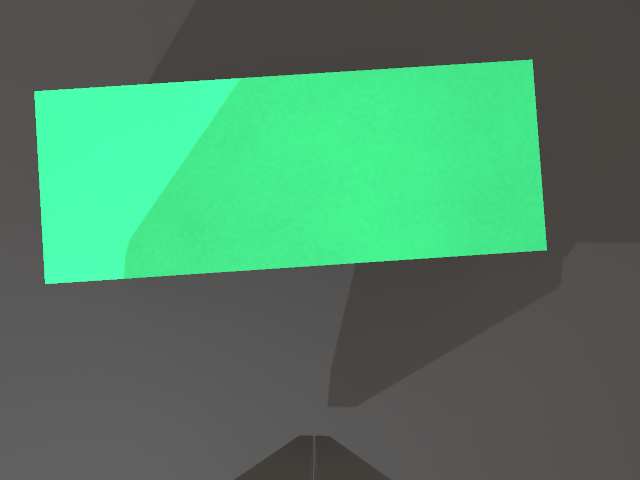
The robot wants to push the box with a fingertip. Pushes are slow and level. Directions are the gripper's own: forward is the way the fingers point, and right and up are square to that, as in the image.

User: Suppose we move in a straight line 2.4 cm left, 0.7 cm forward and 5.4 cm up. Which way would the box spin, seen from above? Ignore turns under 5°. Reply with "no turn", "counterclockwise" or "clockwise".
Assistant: clockwise

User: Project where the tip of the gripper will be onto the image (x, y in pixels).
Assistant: (198, 185)

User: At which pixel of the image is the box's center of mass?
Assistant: (295, 184)
